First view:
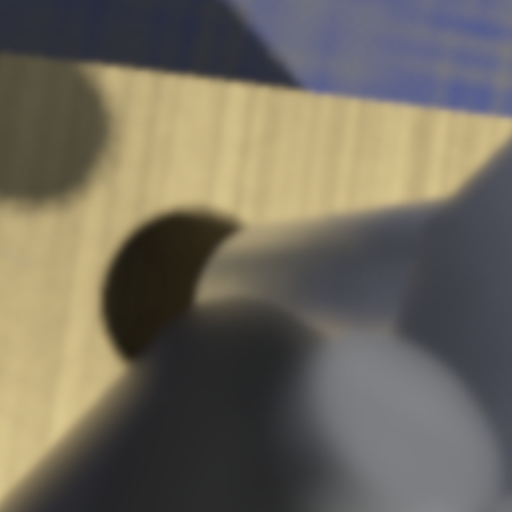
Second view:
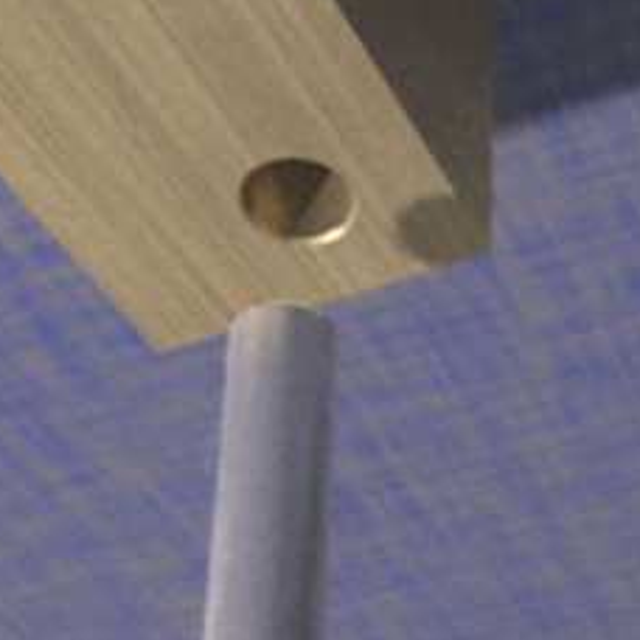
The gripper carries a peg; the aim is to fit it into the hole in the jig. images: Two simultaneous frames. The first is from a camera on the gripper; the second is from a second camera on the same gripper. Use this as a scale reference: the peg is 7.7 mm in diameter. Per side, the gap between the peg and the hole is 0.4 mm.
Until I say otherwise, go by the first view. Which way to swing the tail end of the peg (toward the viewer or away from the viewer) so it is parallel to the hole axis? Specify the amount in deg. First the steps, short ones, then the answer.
If it were straight, the peg would be seen about 19° from end-on
It's seen about 20° from end-on
Its tail end leans 20 - 19 = 1° away from the viewer, so its tip points toward the viewer
Answer: 1° toward
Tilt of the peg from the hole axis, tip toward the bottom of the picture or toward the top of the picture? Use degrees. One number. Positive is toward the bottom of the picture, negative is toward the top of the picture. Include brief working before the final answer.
Tip at x=268, y=306
10 mm back along its center line: x=348, y=299
If it were straight, that would be at x=343, y=315
The difference has a component of 16.9 px toward the top of the picture
At about 23.28 px/mm, that's 16.9 / 23.28 = 0.7 mm
Its tail end leans asin(0.7 / 10) = 4° that way, so its tip points toward the bottom of the picture
Answer: 4
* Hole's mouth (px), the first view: x=188, y=296
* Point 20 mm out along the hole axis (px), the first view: x=327, y=313
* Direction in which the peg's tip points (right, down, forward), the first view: [-0.51, 0.20, 0.84]
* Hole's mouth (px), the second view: x=297, y=202
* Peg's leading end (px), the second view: x=285, y=324
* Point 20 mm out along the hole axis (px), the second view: x=276, y=413
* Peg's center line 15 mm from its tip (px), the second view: x=273, y=507
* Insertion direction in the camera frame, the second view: [0.03, -0.81, 0.59]
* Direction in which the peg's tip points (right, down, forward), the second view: [0.01, -0.85, 0.53]
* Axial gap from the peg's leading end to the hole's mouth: 12.1 mm
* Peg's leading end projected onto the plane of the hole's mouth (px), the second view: x=297, y=202
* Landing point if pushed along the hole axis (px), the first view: x=188, y=296
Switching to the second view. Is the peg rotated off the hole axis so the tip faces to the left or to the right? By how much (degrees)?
1° left
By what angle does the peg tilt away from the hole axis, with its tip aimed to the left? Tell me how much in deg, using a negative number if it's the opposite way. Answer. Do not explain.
1
